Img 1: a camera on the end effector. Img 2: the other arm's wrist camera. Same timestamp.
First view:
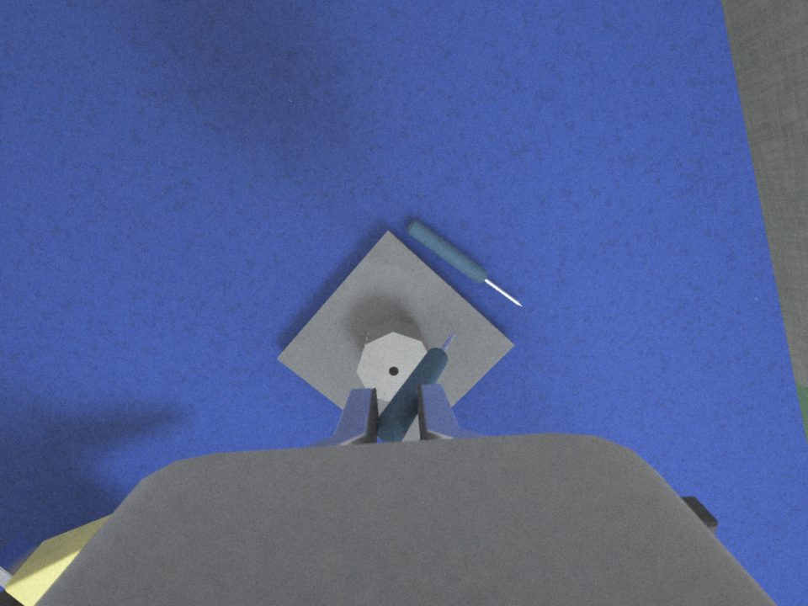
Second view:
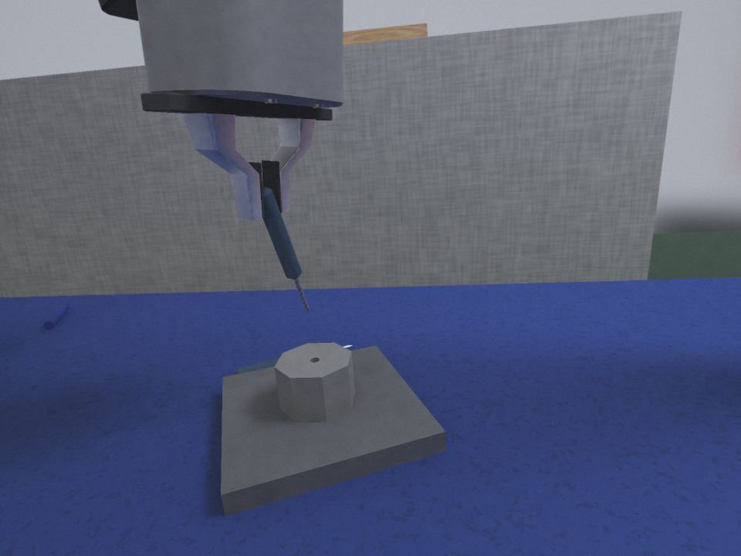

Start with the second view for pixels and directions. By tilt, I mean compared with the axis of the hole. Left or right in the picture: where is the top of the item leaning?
Left
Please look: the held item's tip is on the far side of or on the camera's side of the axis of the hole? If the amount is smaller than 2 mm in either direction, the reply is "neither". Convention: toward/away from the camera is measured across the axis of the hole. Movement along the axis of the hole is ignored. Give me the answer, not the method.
Far side
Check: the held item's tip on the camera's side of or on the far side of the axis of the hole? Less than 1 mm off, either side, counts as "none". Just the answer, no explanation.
Far side
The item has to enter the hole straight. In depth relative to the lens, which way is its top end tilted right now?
Toward the lens
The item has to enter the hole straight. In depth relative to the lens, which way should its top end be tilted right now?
Away from the lens
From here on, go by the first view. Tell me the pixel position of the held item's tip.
x=454, y=332
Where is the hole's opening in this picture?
x=393, y=371
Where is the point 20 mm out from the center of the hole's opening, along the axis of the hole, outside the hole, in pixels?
x=393, y=389
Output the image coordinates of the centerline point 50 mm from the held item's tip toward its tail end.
x=421, y=381
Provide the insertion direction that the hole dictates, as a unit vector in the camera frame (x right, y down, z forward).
[-0.01, -0.23, 0.97]
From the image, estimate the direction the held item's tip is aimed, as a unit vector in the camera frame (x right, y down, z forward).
[0.35, -0.27, 0.90]
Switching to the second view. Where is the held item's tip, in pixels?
x=309, y=313
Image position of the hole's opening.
x=314, y=360
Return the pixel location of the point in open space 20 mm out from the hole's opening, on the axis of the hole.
x=310, y=323
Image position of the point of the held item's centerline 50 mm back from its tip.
x=282, y=242
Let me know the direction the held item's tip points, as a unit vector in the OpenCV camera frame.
[0.19, 0.78, 0.60]
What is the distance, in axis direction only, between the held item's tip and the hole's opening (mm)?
11.2 mm
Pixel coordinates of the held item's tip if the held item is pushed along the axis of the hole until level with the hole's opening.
x=311, y=331
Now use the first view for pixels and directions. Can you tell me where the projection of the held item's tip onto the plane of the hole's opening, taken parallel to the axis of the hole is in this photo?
x=450, y=325
